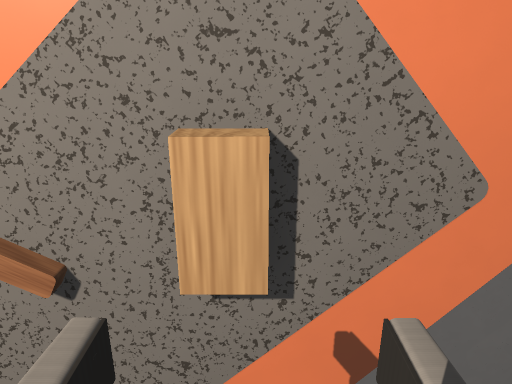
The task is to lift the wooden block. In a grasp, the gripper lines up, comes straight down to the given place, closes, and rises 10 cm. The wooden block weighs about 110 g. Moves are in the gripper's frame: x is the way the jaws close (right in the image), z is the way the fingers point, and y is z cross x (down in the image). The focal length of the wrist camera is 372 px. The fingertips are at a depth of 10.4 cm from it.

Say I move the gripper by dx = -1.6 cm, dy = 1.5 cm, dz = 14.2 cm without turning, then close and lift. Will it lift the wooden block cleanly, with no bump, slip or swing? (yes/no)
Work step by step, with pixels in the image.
Open fingertips: (170, 211) and (284, 211)
Their height above the table: 1.1 cm
Way in: clear.
The fingers overlap it by 1.9 cm from their tips.
Width at the pads: 5.7 cm
Once gripped, the pads press on it head-on.
Weight: about 110 g
Center of mass: (223, 212), 0.1 cm horizontally from the middle of where it's gripped
The pads can hold that.
Answer: yes

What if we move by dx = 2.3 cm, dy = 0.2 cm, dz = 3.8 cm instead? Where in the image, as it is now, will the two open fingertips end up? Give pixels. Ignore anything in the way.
(209, 279) and (406, 280)

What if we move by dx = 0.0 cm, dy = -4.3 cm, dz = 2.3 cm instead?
(122, 176) and (370, 177)

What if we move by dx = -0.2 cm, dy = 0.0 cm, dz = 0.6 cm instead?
(111, 334) and (364, 334)

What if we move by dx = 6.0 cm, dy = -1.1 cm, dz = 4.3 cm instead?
(309, 245) and (507, 245)

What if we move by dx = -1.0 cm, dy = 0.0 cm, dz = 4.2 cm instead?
(125, 270) and (318, 270)
